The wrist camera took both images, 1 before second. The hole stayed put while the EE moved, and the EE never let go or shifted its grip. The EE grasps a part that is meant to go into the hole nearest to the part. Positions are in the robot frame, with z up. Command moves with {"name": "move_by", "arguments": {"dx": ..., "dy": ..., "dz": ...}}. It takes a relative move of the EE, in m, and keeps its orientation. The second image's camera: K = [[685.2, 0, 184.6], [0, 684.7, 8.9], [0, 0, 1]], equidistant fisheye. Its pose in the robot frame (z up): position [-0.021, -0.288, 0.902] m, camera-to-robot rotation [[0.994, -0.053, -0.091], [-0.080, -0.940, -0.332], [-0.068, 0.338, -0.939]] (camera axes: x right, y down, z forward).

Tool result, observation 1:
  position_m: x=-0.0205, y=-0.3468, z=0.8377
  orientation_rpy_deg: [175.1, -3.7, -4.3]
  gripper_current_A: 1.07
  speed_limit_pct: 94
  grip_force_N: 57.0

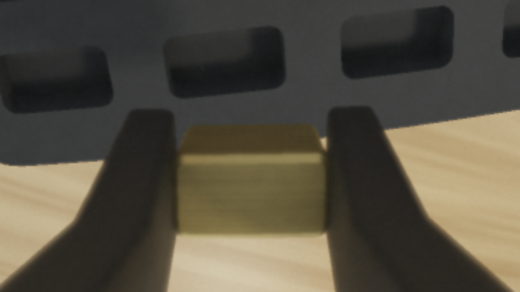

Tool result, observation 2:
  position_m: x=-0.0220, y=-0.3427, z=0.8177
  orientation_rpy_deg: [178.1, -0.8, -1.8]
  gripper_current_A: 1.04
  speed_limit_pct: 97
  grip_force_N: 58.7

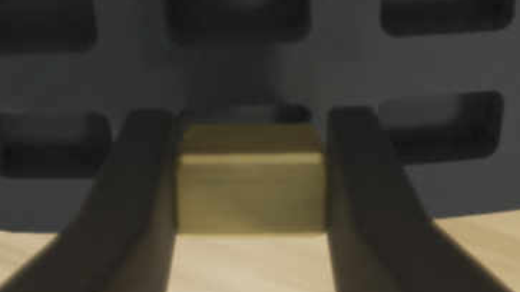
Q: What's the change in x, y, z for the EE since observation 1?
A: x=-0.0015, y=0.0041, z=-0.0200
